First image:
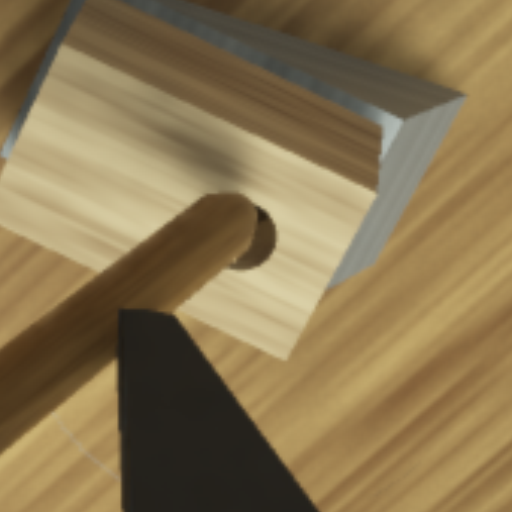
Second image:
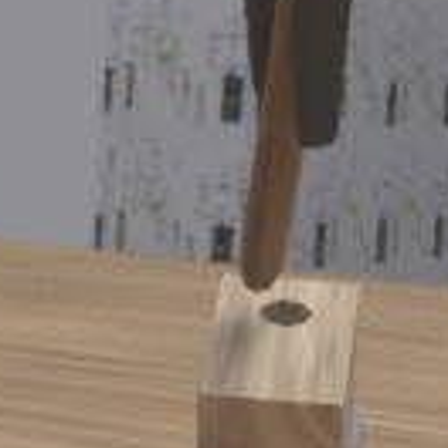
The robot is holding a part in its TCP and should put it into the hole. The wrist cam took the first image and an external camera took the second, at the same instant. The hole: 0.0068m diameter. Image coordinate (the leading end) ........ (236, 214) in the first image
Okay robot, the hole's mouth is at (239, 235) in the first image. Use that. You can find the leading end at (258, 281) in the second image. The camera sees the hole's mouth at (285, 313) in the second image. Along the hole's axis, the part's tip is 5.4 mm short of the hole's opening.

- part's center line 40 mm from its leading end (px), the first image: (31, 376)
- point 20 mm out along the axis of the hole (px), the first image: (218, 319)
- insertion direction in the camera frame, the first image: [0.17, -0.39, 0.90]
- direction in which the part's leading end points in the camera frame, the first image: [0.45, -0.35, 0.82]
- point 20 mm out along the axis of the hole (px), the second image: (291, 179)
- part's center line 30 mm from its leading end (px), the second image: (285, 113)
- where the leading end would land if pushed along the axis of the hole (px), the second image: (256, 316)
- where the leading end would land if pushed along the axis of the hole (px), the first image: (241, 193)

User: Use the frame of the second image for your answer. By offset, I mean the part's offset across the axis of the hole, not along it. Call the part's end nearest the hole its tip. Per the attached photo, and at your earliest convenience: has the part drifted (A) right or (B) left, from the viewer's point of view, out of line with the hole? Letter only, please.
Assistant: B

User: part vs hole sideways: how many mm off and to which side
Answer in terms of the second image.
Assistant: 3.8 mm, left

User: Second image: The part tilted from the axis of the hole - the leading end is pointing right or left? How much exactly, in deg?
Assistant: left, 5°

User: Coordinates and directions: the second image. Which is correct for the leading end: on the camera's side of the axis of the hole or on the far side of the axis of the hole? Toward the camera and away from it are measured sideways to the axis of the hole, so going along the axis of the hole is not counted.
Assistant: camera's side

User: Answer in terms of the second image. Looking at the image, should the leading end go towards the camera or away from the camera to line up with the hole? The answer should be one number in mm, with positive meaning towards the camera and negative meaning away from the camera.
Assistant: -1.3

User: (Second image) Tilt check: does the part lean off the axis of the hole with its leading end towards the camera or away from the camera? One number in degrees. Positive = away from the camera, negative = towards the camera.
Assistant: 16

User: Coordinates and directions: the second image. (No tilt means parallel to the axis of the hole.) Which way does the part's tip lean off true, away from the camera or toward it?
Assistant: Away
